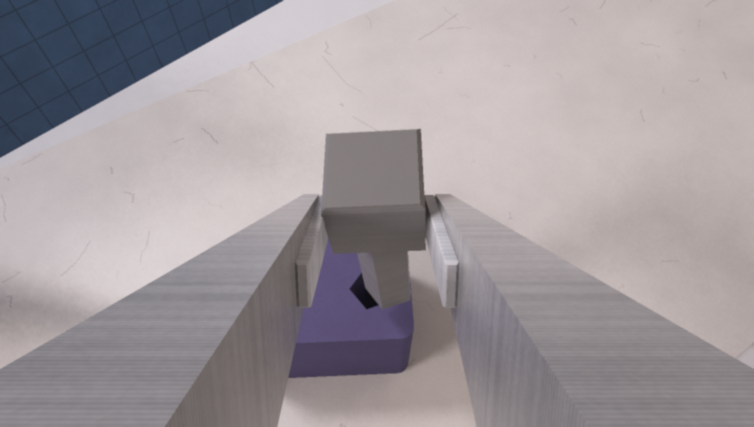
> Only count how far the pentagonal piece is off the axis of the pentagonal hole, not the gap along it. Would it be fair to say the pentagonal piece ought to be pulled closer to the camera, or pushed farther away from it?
pushed

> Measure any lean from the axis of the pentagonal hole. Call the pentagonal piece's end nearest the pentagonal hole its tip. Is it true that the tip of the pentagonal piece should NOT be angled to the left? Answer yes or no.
no

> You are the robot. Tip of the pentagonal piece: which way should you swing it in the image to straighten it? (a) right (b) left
b

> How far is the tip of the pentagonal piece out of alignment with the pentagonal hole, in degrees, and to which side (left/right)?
5 degrees, right

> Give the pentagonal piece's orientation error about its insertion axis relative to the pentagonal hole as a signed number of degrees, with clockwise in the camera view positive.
3°

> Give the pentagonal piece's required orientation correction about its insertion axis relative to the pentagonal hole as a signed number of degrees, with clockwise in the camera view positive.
-3°

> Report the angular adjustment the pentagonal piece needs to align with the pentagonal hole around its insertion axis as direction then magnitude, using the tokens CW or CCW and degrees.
CCW 3

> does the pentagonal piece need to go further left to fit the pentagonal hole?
yes
